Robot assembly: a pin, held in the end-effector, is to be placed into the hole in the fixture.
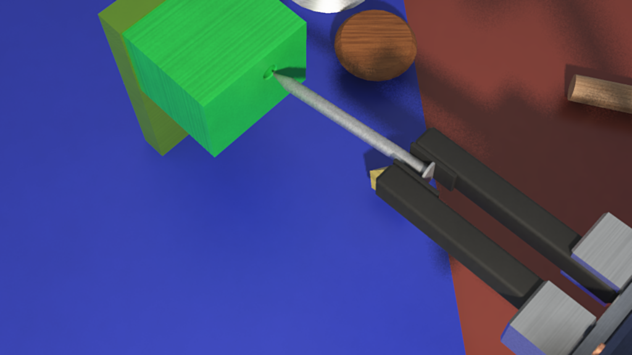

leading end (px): (273, 73)
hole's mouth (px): (270, 72)
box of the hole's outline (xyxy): [264, 65, 276, 79]
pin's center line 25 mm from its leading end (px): (323, 106)
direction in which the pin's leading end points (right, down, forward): [-0.78, -0.54, 0.33]
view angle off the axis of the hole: 65.5°
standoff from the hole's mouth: 1.4 mm
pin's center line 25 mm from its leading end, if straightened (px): (319, 112)
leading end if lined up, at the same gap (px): (272, 74)
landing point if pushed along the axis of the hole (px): (270, 71)

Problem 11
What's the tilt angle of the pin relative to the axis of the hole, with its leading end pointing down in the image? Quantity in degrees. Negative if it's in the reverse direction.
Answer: 6.6

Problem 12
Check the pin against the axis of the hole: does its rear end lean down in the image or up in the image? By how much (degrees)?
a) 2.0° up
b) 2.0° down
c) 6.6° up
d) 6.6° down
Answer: c

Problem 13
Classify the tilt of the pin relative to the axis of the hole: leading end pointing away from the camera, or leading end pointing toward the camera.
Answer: away

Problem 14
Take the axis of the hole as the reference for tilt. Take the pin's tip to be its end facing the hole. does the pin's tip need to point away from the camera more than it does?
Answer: no
